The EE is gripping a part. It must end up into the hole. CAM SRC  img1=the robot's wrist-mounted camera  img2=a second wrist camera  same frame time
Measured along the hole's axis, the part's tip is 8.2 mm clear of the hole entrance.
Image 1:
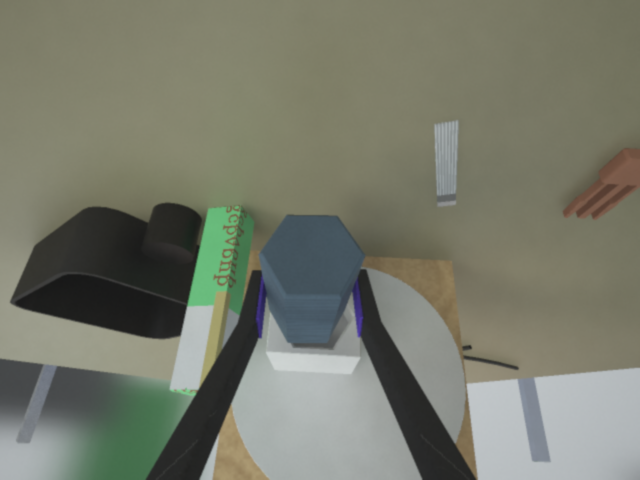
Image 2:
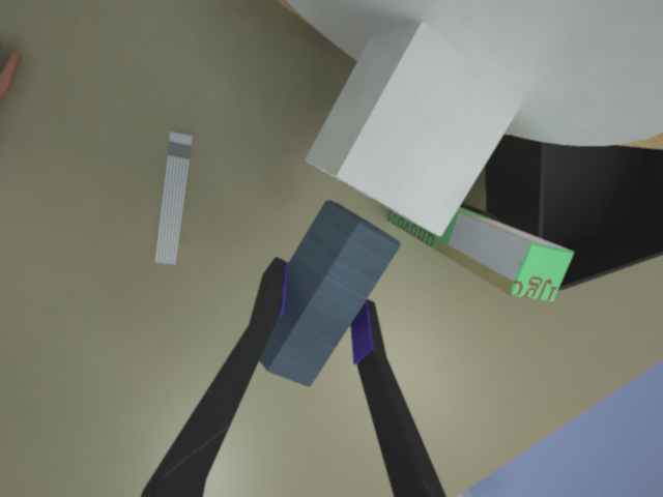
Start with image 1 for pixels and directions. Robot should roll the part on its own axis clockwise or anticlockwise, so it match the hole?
clockwise
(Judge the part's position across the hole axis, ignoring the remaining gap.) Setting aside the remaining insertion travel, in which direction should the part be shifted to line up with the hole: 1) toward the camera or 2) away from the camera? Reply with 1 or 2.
2
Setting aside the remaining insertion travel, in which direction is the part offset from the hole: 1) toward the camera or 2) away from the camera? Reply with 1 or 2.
1
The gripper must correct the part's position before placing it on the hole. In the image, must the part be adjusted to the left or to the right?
To the right
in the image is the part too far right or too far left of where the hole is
too far left
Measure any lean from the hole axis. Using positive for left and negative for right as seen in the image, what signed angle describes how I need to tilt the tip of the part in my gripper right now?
-2°
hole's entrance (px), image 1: (315, 314)
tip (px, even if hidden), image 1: (307, 310)
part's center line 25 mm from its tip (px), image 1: (309, 291)
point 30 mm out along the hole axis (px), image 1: (316, 292)
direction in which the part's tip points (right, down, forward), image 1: [-0.06, 0.46, 0.89]
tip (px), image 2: (366, 221)
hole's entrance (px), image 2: (368, 196)
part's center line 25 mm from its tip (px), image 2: (330, 279)
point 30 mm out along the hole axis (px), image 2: (327, 268)
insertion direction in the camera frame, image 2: [0.49, -0.86, -0.14]
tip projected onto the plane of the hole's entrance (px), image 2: (377, 201)
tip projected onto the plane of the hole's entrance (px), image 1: (307, 315)
